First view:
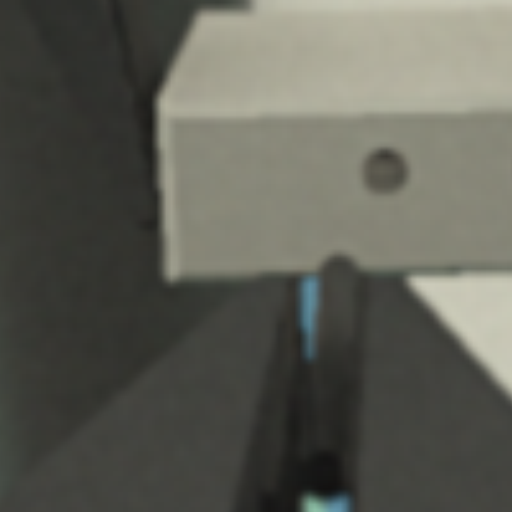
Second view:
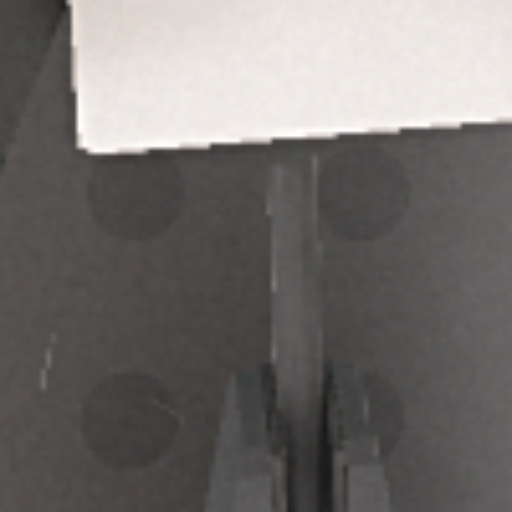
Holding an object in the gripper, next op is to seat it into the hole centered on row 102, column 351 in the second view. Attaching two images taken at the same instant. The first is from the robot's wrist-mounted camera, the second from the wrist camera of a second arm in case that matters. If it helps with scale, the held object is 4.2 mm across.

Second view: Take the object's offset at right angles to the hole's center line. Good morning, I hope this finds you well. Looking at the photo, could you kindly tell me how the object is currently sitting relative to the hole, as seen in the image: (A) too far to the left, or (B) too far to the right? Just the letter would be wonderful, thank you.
A
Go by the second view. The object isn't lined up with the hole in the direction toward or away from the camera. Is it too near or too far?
Too far
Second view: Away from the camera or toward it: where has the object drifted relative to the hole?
Away from it
